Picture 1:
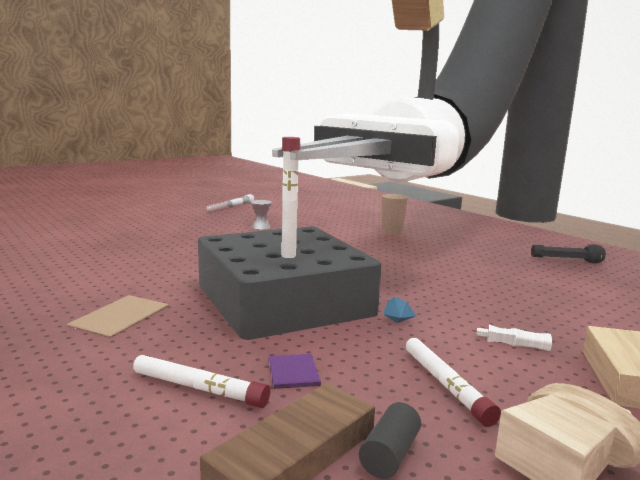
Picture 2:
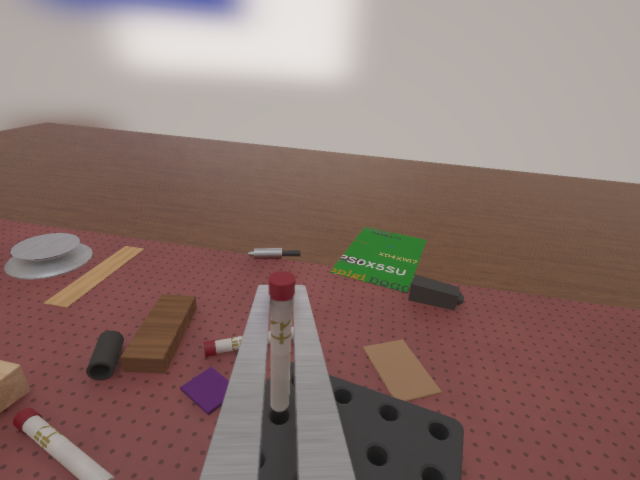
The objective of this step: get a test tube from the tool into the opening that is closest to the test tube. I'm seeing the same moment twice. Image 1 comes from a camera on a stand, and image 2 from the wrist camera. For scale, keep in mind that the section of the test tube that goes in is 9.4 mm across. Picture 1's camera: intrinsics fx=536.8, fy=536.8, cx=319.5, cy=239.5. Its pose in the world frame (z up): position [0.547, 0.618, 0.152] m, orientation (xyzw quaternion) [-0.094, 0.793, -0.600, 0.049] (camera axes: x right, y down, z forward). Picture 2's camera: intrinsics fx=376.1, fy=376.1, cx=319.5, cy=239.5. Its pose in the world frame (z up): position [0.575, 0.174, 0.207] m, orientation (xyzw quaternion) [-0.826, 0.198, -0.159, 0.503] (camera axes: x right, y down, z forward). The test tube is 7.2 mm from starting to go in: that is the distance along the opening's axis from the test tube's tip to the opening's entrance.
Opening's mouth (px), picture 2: (279, 414)
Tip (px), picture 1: (288, 256)
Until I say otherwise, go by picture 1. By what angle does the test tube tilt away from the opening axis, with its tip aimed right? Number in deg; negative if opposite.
0
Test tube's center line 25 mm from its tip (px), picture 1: (289, 218)
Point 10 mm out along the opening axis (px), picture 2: (279, 401)
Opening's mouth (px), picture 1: (288, 266)
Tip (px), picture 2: (279, 404)
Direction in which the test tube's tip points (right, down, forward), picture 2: [-0.06, 0.90, 0.44]
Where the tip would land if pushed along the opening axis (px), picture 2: (279, 414)
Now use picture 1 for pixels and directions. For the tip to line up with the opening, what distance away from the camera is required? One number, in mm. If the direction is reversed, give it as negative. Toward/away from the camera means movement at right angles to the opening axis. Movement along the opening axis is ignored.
0.3
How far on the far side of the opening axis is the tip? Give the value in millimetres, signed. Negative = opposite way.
-0.3
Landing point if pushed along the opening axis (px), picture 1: (288, 266)
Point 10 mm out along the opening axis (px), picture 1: (289, 251)
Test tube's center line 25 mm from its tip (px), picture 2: (280, 368)
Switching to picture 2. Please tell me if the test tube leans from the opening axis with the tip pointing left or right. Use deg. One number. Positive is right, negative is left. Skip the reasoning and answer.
0
